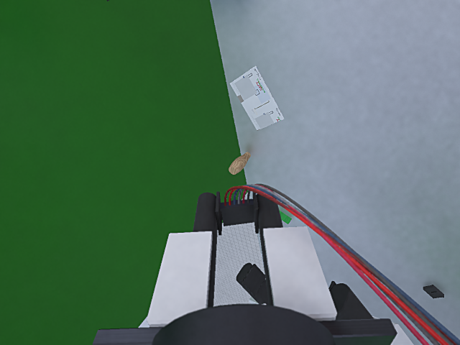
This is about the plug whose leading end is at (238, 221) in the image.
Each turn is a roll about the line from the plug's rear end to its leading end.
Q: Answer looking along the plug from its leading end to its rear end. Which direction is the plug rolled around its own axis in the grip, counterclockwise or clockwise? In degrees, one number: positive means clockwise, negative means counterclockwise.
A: 5.8

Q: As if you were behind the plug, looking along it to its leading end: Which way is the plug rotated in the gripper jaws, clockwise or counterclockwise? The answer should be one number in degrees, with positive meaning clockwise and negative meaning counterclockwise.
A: -5.8

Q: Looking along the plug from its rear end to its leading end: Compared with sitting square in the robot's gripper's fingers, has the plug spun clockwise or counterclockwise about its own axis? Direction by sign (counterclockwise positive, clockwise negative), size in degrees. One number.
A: 5.8
